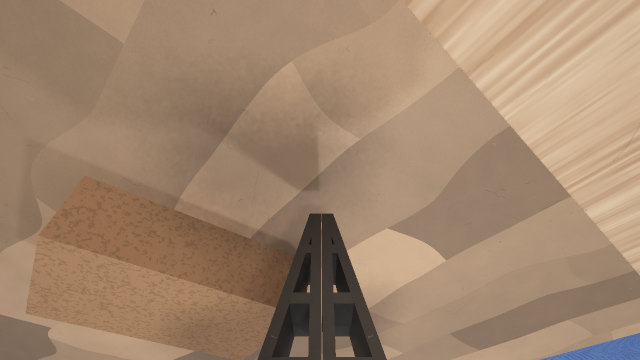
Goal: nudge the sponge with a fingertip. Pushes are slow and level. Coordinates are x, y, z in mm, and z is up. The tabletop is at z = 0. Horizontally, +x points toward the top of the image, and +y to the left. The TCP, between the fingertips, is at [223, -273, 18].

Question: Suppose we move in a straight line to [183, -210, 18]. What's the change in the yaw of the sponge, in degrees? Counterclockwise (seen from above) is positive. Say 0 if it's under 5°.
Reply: 0

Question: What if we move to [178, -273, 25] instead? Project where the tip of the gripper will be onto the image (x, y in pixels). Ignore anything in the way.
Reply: [321, 301]

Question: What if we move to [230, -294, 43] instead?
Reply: [388, 277]

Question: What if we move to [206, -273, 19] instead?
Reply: [321, 255]
